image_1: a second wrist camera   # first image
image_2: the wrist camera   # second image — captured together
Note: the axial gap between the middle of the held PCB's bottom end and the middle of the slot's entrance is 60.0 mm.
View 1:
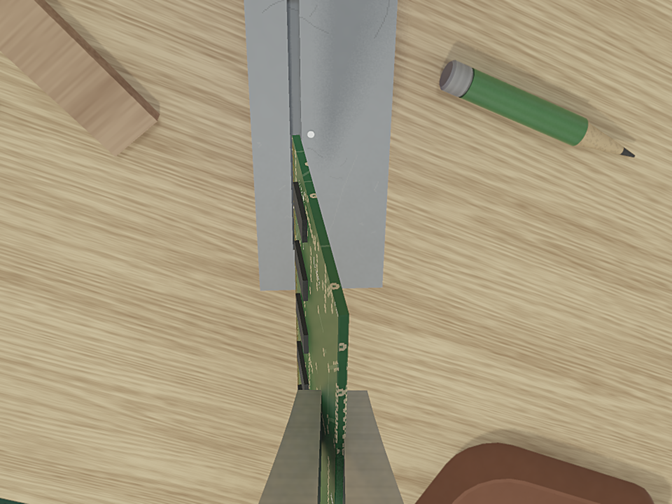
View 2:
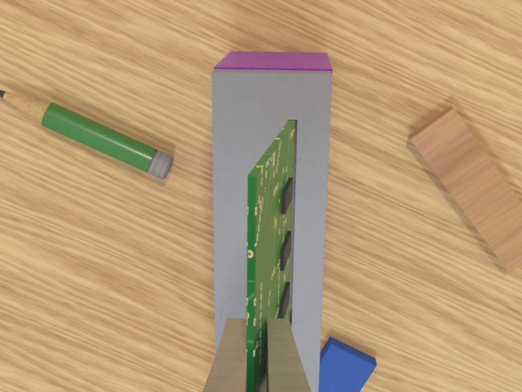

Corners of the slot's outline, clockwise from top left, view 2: [287, 120], [297, 120], [291, 326], [283, 326]
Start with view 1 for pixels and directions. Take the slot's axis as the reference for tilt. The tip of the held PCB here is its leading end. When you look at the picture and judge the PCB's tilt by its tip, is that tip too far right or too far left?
The tip is too far left.
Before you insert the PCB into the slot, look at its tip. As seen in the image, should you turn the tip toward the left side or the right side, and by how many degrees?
The right side, 6 degrees
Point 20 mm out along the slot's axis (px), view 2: [288, 249]
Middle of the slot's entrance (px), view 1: [295, 134]
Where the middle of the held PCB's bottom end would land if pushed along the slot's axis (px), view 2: [291, 195]
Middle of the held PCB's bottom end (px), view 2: [288, 263]
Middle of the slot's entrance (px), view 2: [289, 228]
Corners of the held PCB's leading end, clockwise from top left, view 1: [292, 142], [299, 142], [303, 400], [297, 400]
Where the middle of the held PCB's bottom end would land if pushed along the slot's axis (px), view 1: [295, 172]
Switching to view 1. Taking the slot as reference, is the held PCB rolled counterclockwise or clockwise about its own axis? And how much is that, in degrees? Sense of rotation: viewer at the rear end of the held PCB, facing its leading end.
0°
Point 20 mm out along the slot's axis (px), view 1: [296, 164]
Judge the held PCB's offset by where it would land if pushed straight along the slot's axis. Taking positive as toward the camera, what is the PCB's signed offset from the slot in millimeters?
-13 mm
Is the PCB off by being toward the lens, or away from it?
Away from the lens, 13 mm.
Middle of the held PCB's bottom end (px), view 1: [298, 287]
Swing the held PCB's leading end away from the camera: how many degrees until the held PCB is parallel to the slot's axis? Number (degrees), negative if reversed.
2
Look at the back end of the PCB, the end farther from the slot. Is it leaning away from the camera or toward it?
Away
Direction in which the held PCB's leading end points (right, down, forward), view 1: [-0.16, -0.56, 0.81]
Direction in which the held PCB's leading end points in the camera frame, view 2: [0.16, -0.27, 0.95]
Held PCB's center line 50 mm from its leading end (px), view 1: [331, 453]
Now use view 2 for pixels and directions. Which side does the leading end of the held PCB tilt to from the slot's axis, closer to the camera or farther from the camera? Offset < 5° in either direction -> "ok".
ok
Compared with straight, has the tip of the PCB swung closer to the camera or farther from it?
farther
